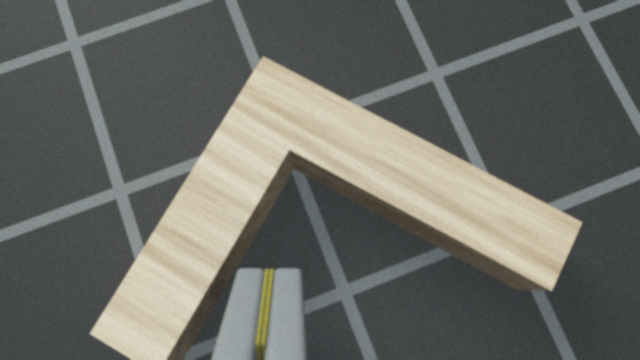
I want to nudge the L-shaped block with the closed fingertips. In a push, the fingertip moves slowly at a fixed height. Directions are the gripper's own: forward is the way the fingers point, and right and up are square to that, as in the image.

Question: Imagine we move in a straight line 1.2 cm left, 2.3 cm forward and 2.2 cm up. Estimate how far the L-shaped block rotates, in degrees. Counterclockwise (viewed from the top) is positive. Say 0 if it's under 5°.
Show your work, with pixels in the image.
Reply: The push goes from [271, 299] to [219, 150].
In the image, it goes mostly up.
The center of mass is at [318, 202].
The push's line passes left of the center of mass.
Pushing up, left of the center of mass, turns it clockwise.
Answer: -33

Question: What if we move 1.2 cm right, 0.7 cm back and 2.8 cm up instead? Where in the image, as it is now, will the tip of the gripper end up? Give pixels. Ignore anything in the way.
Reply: [334, 216]

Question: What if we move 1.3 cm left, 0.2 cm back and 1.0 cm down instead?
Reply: [214, 338]
